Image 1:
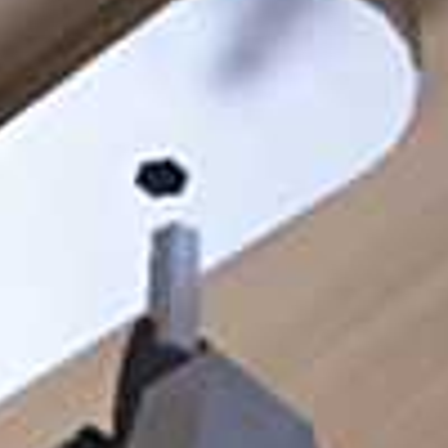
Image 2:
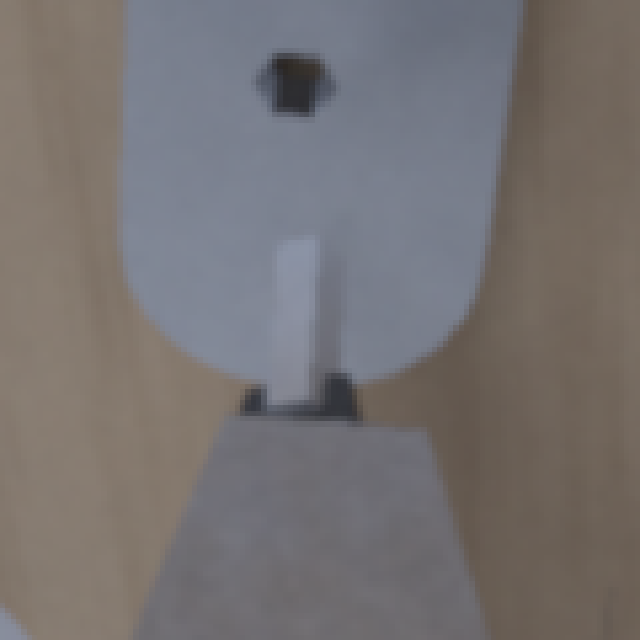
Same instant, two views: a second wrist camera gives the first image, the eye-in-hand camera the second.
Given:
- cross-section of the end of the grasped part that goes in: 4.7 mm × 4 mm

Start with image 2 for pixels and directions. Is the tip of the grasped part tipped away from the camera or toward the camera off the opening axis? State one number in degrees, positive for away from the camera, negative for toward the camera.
-2
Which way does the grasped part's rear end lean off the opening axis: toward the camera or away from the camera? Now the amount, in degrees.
Away, 2°
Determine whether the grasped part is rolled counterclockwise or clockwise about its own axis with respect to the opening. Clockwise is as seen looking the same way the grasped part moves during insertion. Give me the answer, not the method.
Counterclockwise
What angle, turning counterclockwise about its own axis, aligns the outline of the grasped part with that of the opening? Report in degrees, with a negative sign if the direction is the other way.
-19
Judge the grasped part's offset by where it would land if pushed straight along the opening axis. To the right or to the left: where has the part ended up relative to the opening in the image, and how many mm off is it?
To the right, 2.2 mm
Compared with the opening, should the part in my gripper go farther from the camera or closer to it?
It should go closer to the camera.
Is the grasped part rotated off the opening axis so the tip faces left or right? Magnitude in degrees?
Left, 2°
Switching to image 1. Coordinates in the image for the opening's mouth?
(161, 178)
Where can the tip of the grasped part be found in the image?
(176, 239)
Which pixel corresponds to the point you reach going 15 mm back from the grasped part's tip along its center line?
(169, 368)
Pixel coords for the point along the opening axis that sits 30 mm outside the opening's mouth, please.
(143, 439)
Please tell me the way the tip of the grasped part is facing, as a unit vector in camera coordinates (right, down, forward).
[0.10, -0.70, 0.70]
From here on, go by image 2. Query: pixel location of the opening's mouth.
(295, 85)
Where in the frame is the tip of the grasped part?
(308, 262)
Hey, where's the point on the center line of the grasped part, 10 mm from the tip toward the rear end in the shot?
(301, 375)
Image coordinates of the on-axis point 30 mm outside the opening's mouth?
(253, 398)
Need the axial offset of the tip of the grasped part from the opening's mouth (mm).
12.3 mm
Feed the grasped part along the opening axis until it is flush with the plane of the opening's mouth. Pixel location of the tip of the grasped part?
(322, 143)
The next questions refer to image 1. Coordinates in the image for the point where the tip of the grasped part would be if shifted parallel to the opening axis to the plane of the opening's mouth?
(182, 140)
